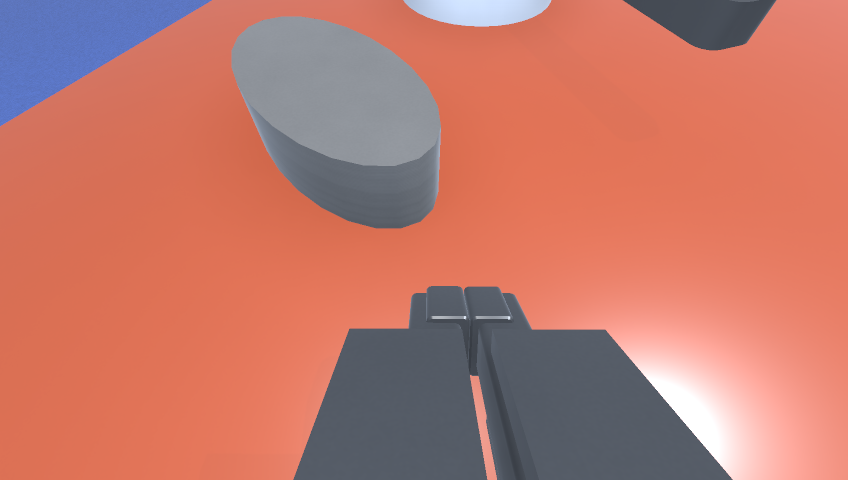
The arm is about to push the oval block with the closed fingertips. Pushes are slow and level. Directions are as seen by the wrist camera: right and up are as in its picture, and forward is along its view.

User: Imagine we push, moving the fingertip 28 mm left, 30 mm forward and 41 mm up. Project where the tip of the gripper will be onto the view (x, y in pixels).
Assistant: (375, 180)

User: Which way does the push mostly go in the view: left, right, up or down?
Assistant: up

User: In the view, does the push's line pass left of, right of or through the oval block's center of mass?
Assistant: Through it

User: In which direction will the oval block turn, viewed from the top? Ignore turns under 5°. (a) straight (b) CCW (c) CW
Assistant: a
